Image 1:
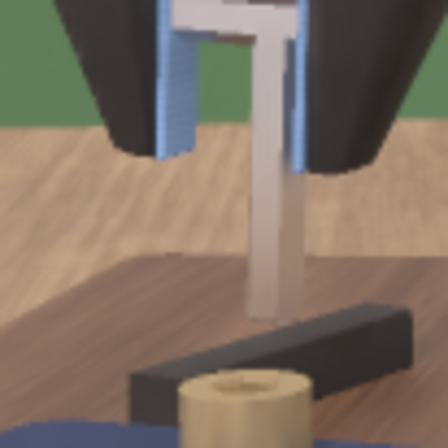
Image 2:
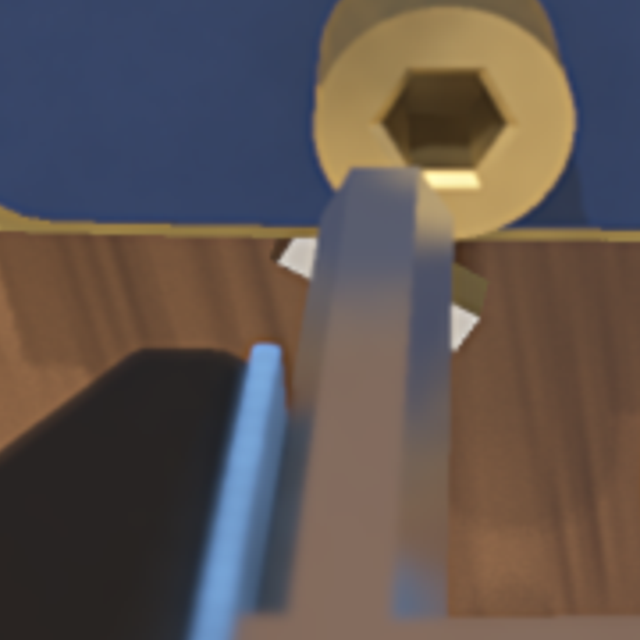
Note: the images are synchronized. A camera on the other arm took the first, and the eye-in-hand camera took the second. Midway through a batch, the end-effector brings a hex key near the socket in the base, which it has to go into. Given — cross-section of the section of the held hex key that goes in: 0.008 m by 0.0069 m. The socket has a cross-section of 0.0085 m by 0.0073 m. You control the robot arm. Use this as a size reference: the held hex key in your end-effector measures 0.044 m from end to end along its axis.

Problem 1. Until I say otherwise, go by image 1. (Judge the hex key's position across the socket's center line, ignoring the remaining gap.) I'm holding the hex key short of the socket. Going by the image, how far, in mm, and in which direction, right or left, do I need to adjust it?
4.0 mm, left

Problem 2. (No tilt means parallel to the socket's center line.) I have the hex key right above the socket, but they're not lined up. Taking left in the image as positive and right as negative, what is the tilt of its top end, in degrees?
-3°

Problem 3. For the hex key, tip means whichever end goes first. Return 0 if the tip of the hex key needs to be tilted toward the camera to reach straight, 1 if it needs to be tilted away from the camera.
0

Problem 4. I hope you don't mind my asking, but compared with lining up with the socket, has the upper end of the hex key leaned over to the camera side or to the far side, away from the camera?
Camera side
